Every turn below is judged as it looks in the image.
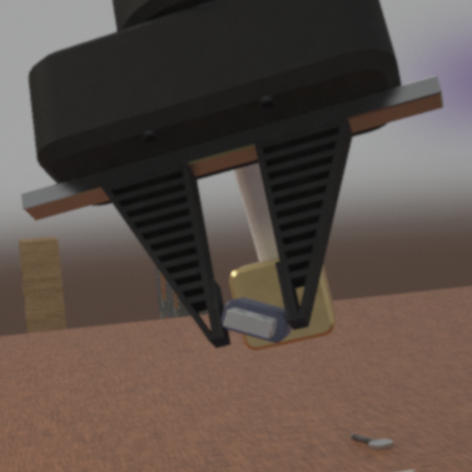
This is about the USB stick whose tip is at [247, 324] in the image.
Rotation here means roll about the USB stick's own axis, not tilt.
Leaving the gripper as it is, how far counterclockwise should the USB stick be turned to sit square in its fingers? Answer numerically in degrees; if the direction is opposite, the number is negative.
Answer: 29

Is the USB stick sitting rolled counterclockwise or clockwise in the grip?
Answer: clockwise
